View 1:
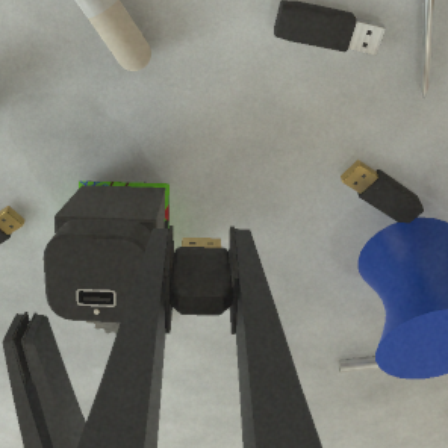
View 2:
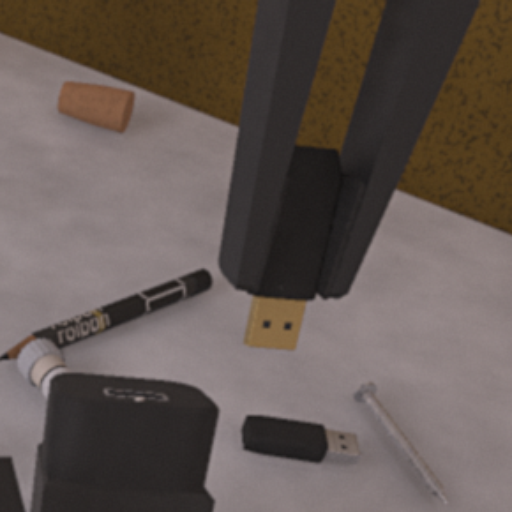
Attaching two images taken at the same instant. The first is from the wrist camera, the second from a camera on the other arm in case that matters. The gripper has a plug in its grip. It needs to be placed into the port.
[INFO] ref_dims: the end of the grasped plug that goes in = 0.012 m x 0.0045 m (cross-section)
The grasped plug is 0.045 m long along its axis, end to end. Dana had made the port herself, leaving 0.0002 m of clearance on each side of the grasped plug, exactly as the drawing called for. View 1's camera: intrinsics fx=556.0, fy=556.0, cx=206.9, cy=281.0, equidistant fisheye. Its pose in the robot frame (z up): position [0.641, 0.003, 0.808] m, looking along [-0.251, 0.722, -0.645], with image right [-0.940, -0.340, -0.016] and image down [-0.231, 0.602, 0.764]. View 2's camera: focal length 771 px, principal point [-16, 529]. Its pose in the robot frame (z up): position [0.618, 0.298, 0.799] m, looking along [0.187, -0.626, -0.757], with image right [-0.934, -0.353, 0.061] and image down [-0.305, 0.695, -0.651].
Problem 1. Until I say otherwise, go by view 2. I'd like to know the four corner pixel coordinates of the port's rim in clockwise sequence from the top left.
[106, 390], [161, 394], [165, 399], [109, 394]
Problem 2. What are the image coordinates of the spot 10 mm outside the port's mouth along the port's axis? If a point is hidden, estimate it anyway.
[142, 349]
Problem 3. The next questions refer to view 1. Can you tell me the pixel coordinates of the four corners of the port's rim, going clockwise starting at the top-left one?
[78, 290], [113, 292], [113, 305], [78, 303]
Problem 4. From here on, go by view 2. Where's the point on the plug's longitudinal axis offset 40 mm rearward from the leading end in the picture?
[307, 171]
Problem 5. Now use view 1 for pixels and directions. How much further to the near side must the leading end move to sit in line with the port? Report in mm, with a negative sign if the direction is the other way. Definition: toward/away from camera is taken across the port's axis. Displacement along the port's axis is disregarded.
-31.8
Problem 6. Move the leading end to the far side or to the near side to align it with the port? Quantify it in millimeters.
Far side, 31.8 mm
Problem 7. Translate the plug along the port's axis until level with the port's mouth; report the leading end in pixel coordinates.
[201, 234]
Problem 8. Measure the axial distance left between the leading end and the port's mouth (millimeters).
9.8 mm
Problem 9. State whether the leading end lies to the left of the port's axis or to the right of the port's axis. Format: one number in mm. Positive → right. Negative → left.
29.3
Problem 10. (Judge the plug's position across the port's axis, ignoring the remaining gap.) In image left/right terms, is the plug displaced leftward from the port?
No
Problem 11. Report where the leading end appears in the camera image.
[201, 244]
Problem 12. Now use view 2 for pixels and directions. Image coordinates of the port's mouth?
[135, 394]
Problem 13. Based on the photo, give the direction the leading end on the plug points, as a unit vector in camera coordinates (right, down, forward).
[-0.08, 0.92, 0.38]
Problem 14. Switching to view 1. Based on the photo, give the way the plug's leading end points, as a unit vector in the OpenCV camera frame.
[-0.01, -0.39, 0.92]
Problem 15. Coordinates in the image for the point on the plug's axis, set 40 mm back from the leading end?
[201, 297]
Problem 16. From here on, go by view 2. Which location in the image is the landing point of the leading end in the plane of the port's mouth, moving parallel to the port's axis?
[260, 386]
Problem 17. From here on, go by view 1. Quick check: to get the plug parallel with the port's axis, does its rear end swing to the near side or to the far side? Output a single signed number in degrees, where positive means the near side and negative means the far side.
0
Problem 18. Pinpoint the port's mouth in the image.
[96, 297]
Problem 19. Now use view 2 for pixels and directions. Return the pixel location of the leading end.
[268, 347]
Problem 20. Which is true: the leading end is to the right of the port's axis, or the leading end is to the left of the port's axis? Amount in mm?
Right, 28.0 mm
